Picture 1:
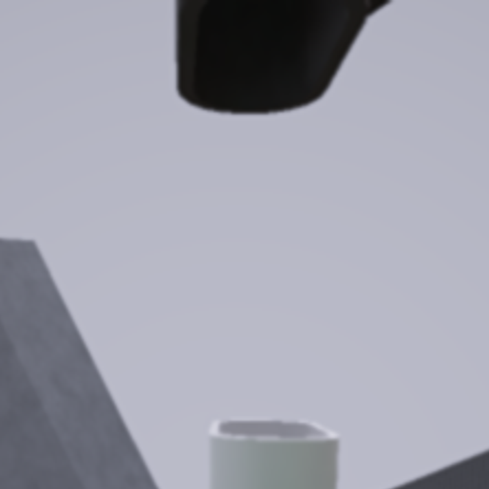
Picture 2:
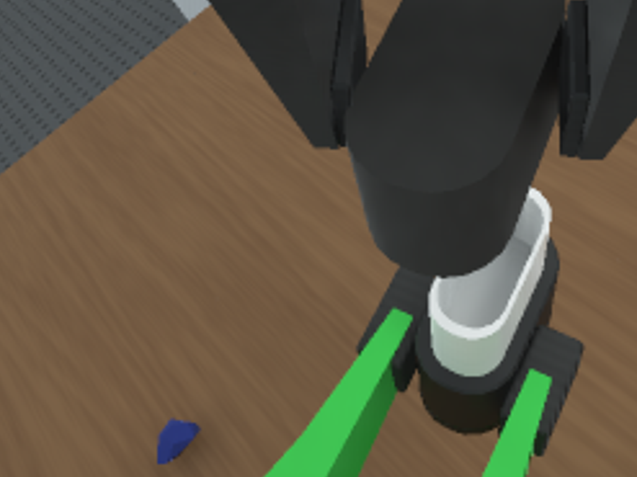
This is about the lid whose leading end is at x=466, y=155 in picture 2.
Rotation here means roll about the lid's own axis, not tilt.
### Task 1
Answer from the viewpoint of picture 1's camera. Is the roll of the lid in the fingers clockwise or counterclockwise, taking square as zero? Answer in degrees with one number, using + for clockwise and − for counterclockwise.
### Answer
-18

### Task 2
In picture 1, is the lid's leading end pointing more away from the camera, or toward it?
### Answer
toward

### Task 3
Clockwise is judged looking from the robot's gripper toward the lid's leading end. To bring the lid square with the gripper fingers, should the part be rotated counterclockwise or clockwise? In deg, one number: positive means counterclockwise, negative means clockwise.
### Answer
18
